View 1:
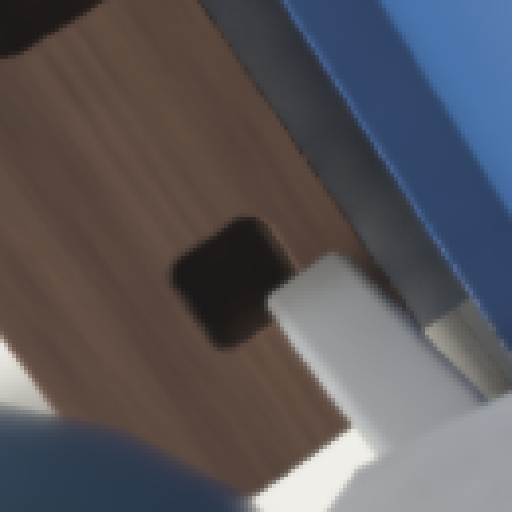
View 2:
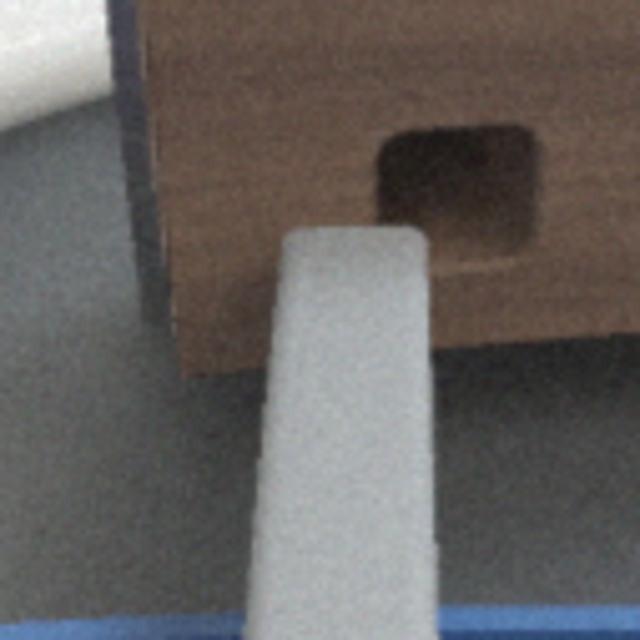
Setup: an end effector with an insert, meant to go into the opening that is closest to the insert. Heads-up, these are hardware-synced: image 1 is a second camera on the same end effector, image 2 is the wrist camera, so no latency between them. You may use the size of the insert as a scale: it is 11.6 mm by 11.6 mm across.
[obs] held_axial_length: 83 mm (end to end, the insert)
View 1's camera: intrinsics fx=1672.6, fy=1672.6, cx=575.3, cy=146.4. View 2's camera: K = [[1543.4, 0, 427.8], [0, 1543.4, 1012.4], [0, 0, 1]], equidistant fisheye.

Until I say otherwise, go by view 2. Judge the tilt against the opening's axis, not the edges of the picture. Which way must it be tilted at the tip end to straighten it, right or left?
left
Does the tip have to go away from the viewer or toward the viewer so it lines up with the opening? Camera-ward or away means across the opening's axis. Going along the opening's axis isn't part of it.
Toward
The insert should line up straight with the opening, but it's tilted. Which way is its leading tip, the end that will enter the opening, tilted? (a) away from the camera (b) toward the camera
a
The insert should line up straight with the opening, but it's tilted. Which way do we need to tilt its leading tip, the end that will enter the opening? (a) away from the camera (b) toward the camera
b
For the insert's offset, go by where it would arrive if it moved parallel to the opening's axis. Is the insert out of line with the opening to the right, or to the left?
left
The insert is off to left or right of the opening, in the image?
Left
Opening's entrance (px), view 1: (240, 282)
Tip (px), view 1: (326, 308)
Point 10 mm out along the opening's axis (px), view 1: (248, 292)
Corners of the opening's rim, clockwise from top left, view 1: (164, 269), (255, 208), (314, 294), (225, 356)
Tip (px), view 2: (354, 286)
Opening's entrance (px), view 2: (457, 201)
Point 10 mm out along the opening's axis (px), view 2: (484, 263)
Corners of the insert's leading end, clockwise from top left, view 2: (281, 228), (426, 227), (424, 341), (287, 343)
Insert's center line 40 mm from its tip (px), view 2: (344, 620)
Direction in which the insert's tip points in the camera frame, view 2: [-0.02, -0.86, 0.51]
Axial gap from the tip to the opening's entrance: 1.2 mm
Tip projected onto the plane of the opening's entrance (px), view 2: (352, 278)
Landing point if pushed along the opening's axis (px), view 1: (324, 307)
